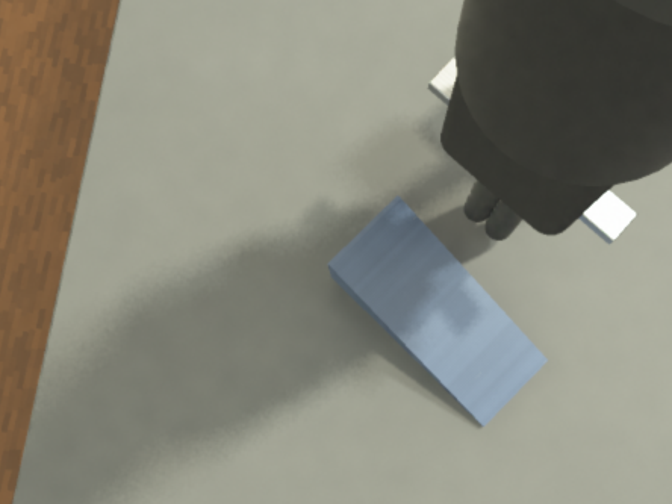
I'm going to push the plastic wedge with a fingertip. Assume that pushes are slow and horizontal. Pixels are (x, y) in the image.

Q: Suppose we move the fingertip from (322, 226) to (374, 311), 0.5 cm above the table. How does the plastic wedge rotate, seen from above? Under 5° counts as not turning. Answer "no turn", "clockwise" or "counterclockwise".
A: counterclockwise
